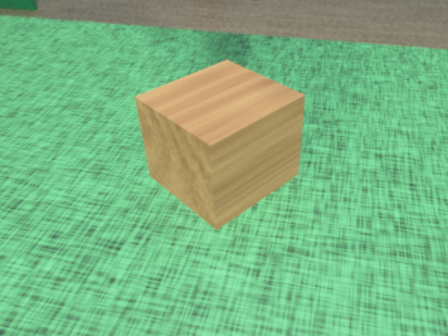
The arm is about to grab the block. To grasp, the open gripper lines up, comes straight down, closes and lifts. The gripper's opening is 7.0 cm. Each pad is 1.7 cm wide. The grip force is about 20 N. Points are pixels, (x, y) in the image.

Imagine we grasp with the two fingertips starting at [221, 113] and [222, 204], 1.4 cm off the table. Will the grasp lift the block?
No
